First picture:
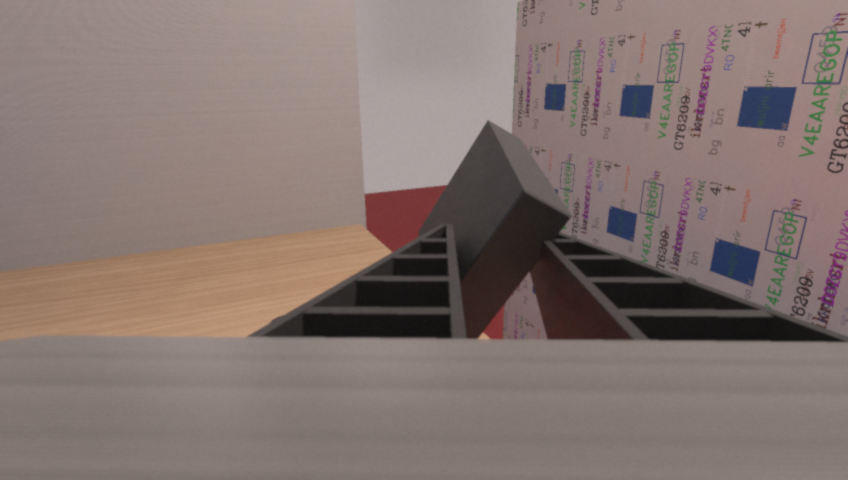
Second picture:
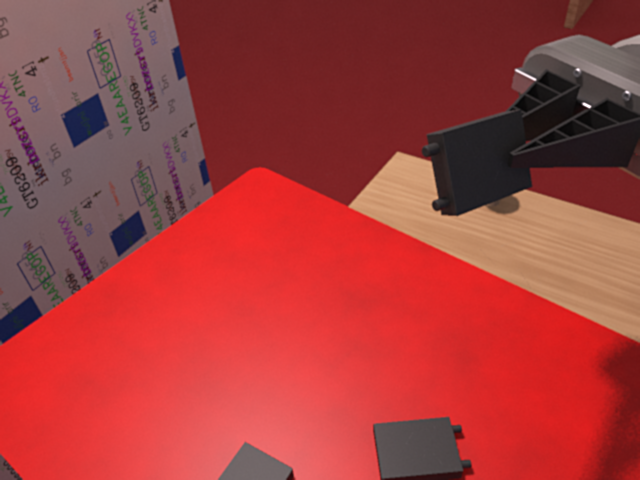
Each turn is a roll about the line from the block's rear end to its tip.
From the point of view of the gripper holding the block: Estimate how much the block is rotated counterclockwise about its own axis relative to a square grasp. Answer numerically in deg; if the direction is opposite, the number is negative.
-30
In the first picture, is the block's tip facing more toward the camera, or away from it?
away
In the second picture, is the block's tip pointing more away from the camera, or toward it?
toward
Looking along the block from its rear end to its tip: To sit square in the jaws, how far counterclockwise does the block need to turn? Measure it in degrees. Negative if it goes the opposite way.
30
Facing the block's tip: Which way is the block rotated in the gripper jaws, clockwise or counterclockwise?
counterclockwise
